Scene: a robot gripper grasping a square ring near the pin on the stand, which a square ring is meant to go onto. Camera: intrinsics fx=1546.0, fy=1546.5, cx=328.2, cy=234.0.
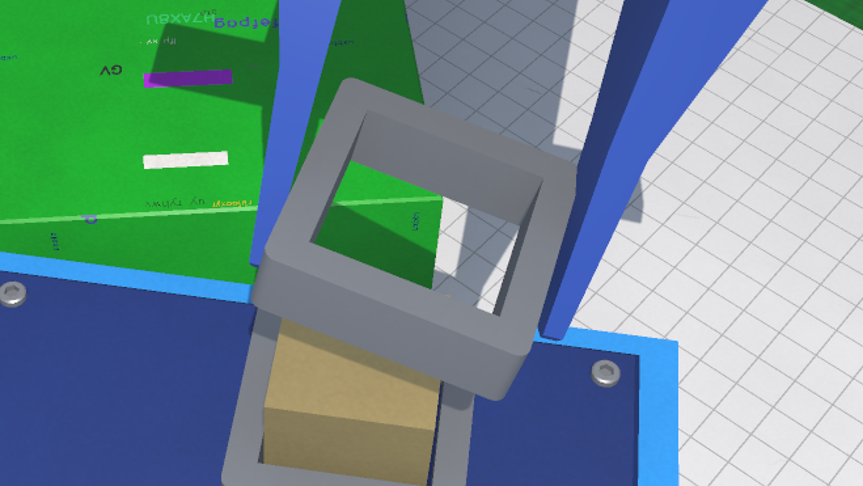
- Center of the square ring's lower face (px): (410, 257)
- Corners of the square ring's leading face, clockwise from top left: (329, 125), (559, 215), (502, 405), (246, 304)
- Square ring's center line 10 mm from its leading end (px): (430, 209)
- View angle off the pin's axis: 36 degrees
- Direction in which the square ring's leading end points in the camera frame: [-0.21, 0.61, 0.76]
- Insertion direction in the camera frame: [-0.03, 0.64, 0.76]
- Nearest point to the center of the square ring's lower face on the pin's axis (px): (366, 268)
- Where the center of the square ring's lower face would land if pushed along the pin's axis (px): (401, 338)

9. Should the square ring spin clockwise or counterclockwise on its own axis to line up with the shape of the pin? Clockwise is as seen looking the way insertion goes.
Counterclockwise

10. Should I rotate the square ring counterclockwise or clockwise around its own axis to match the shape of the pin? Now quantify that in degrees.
Counterclockwise, 10 degrees

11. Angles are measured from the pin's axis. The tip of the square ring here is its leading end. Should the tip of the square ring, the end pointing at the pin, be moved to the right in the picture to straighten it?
Yes

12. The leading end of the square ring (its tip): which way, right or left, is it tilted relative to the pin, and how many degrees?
Left, 10°

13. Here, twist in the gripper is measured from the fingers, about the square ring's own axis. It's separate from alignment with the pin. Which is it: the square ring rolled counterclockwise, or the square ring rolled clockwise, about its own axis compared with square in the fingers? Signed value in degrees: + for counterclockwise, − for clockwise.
-10

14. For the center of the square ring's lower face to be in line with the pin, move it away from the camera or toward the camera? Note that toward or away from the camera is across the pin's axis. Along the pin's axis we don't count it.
Toward

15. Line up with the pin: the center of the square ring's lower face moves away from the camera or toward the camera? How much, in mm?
Toward, 2.6 mm
